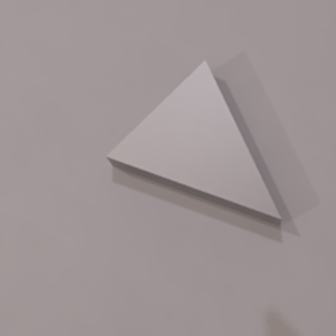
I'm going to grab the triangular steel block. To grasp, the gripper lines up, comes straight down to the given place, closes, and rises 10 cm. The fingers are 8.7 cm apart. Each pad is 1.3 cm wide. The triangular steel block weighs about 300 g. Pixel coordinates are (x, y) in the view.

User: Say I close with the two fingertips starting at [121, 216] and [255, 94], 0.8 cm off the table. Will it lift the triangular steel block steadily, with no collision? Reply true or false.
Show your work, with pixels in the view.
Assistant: Way in: clear.
The fingers overlap it by 0.6 cm from their tips.
Width at the pads: 5.0 cm
Once gripped, the pads press on it about 25° from head-on.
Weight: about 300 g
Center of mass: [198, 149], 0.1 cm horizontally from the middle of where it's gripped
The pads can hold that.
Answer: true
